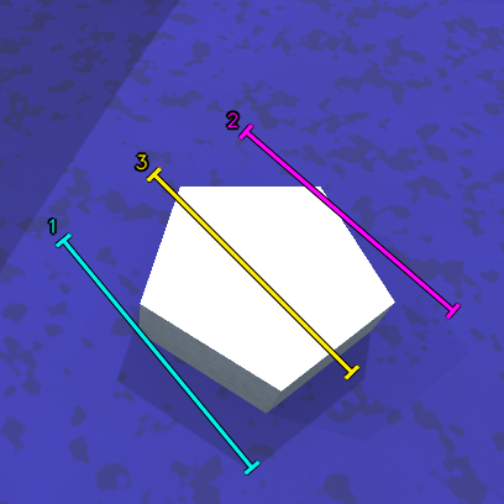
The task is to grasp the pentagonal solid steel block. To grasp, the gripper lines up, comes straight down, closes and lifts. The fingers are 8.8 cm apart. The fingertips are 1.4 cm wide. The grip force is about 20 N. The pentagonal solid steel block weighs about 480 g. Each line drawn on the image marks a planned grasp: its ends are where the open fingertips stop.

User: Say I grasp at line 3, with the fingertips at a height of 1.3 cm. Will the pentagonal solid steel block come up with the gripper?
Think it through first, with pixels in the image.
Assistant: Open fingertips: (154, 174) and (351, 372)
Way in: clear.
The fingers overlap it by 0.5 cm from their tips.
Width at the pads: 6.8 cm
Once gripped, the pads press on it head-on.
Weight: about 480 g
Center of mass: (256, 283), 0.3 cm horizontally from the middle of where it's gripped
The pads can hold that.
Answer: Yes.
